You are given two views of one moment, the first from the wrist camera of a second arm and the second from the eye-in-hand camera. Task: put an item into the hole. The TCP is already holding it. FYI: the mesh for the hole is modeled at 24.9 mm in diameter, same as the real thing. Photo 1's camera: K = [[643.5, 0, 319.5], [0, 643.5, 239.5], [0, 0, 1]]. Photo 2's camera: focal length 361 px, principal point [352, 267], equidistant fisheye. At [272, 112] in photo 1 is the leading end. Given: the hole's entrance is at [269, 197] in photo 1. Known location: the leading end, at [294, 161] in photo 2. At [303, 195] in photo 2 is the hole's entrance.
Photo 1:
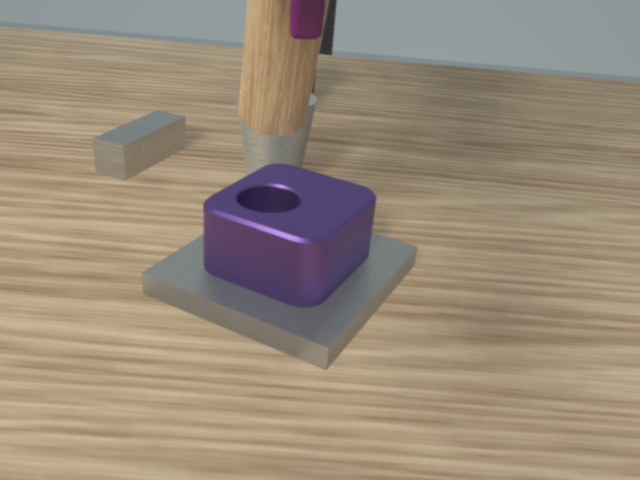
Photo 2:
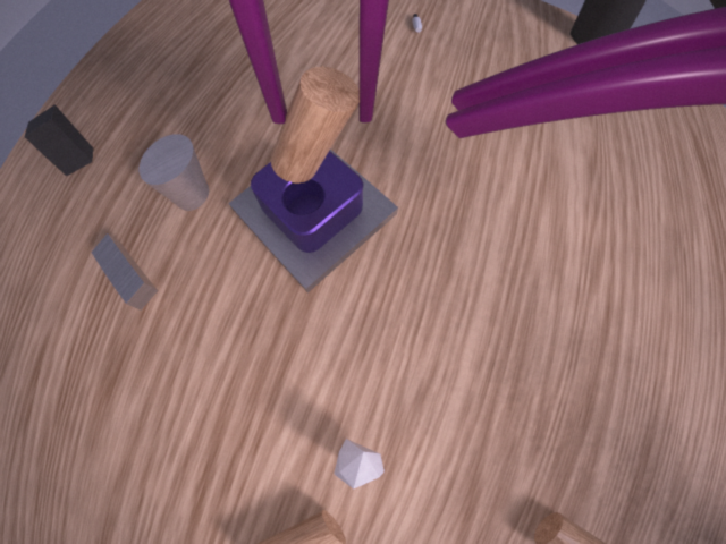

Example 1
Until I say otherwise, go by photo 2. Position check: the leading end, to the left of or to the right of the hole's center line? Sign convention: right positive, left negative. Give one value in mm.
0.0

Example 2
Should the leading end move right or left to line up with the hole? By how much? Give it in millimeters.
0.0 mm

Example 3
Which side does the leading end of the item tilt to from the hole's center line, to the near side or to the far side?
Far side

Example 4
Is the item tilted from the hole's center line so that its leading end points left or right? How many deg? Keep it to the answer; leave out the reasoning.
Left, 21°

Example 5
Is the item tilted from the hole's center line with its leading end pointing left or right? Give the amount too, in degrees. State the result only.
Left, 21°
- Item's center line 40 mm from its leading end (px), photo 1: [286, 15]
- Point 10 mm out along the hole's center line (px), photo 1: [270, 173]
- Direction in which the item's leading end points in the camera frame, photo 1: [-0.16, 0.61, 0.77]
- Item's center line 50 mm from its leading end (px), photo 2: [325, 98]
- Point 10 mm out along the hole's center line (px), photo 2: [300, 186]
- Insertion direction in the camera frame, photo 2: [0.01, 0.33, 0.95]
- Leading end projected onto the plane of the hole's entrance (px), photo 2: [303, 195]
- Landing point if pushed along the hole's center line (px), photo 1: [268, 197]
